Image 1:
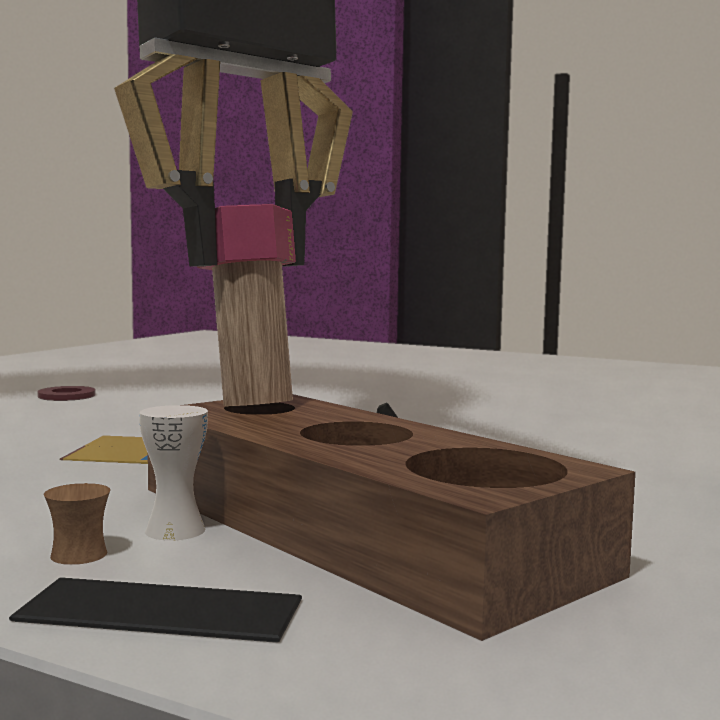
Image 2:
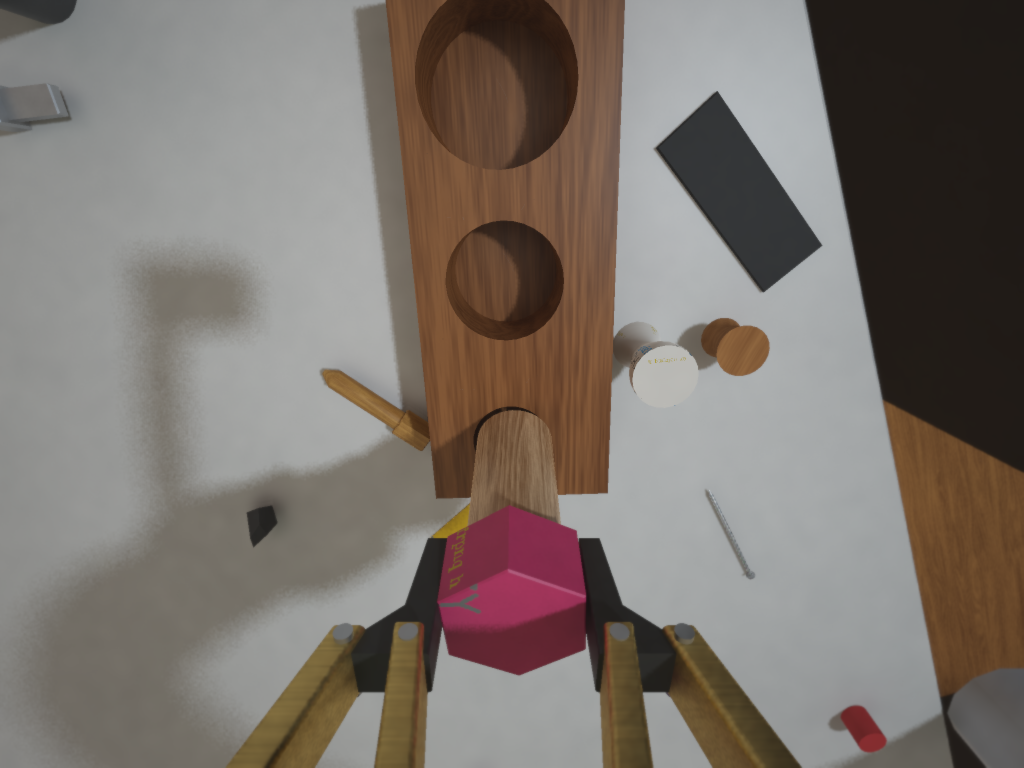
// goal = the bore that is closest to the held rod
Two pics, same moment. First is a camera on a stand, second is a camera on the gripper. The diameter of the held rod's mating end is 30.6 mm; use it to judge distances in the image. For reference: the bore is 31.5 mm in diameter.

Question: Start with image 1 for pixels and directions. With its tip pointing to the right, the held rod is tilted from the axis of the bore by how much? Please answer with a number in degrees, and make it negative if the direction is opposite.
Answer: +5
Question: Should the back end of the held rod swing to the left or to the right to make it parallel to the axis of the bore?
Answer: right
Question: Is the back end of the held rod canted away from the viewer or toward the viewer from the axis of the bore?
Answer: away
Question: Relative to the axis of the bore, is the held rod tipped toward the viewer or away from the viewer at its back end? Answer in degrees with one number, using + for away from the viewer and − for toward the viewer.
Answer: +8
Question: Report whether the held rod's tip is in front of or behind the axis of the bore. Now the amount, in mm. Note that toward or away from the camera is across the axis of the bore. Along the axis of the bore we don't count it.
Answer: in front, 1.7 mm
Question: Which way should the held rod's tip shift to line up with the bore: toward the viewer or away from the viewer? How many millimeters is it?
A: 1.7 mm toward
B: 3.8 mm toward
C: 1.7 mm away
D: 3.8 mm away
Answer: C
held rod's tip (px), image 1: (258, 402)
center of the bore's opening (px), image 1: (259, 407)
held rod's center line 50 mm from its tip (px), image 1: (249, 290)
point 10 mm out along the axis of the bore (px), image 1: (259, 385)
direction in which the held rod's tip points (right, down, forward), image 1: [0.08, 1.00, 0.00]
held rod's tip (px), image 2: (514, 441)
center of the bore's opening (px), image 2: (511, 441)
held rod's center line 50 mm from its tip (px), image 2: (514, 531)
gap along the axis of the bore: 2.6 mm
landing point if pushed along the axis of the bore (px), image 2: (514, 439)
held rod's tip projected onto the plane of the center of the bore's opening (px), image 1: (258, 408)
